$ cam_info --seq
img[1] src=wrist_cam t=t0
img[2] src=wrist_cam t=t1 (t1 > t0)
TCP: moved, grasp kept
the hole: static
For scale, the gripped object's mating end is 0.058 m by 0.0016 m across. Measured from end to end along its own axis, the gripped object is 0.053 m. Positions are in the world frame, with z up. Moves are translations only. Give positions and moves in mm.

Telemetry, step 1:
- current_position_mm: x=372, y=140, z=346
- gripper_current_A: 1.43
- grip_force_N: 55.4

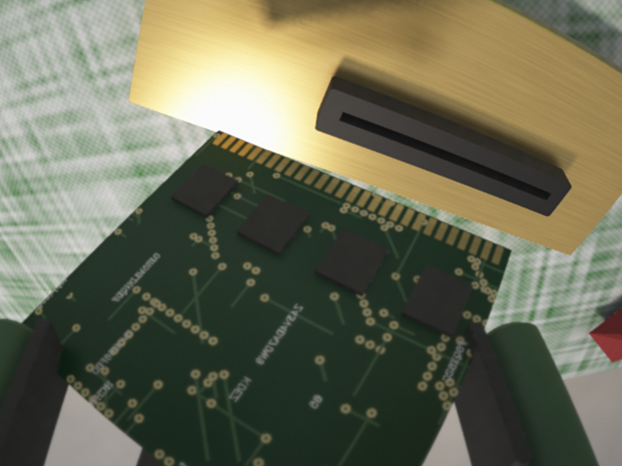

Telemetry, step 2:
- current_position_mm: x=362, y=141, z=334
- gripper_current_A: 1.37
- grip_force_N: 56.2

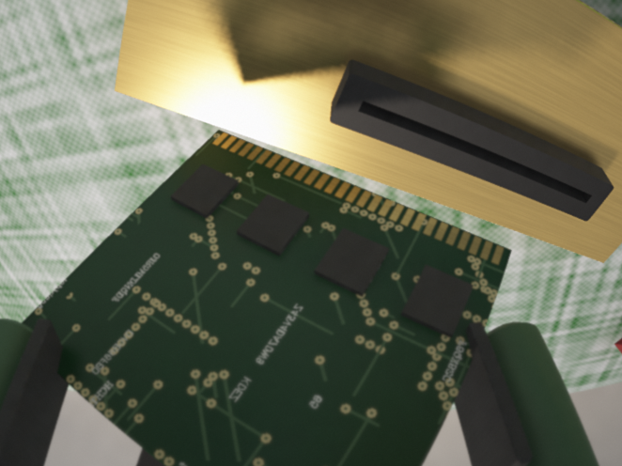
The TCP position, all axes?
x=362, y=141, z=334

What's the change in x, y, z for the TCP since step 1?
x=-10, y=1, z=-12
